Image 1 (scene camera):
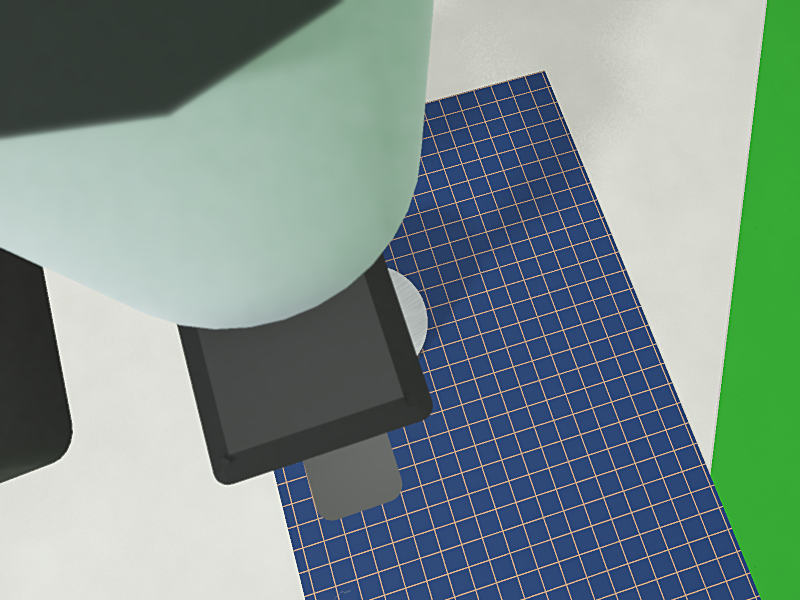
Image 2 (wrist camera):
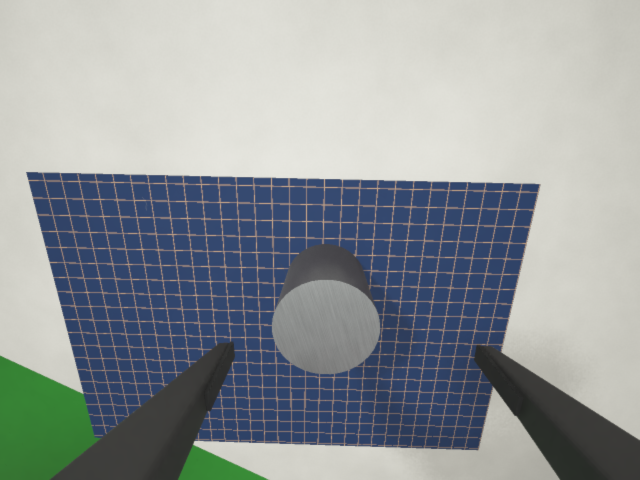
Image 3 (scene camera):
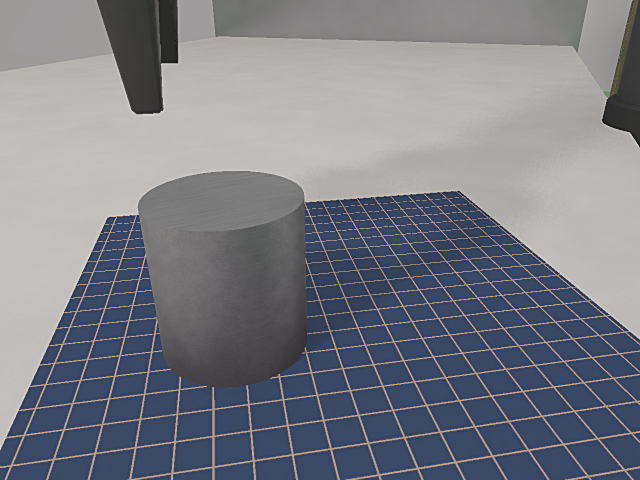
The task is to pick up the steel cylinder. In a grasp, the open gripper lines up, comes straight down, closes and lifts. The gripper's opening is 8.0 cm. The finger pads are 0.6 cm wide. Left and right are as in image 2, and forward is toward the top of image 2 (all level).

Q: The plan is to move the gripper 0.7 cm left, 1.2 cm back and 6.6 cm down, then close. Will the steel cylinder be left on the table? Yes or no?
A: No

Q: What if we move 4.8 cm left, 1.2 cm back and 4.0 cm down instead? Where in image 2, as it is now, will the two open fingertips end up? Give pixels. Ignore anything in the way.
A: (163, 315) and (328, 317)

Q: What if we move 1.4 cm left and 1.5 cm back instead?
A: (198, 385) and (427, 388)
